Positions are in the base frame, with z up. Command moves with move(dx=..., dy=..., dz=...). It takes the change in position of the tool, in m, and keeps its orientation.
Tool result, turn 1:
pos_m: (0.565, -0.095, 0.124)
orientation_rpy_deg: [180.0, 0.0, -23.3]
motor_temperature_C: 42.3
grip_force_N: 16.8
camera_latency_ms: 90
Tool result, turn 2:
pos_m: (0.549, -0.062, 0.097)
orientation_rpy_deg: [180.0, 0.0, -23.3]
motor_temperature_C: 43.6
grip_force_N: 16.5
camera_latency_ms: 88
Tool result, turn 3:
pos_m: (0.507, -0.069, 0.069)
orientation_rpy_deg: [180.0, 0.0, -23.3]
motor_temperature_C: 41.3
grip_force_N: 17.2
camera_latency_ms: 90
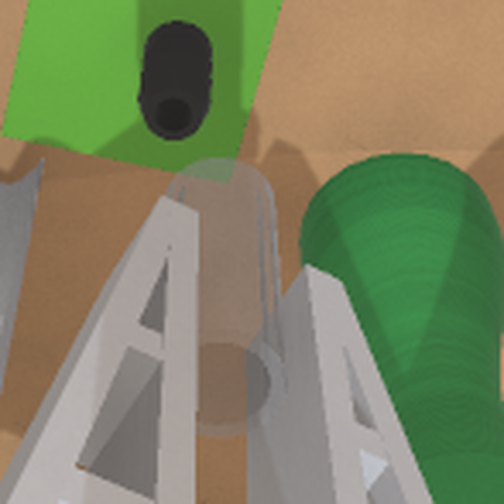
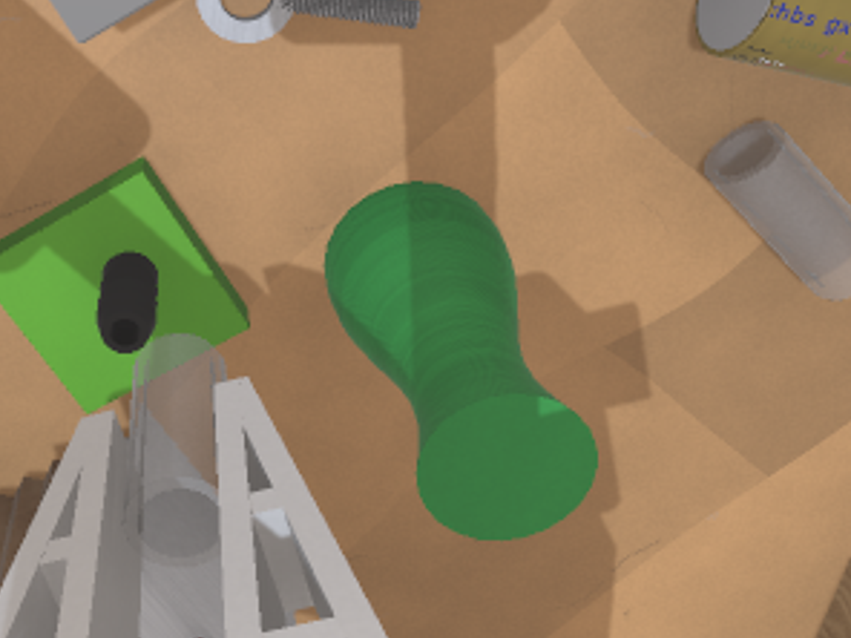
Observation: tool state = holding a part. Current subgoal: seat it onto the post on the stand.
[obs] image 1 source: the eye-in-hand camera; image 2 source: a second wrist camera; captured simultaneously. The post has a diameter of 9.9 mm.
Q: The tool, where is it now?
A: (0.507, -0.069, 0.069)

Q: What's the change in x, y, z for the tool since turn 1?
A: (-0.058, 0.026, -0.055)

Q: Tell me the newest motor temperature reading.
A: 41.3 C

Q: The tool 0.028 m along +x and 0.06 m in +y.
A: move(dx=0.028, dy=0.060, dz=0.000)

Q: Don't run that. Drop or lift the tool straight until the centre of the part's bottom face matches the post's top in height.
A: move(dx=0.000, dy=0.000, dz=-0.011)
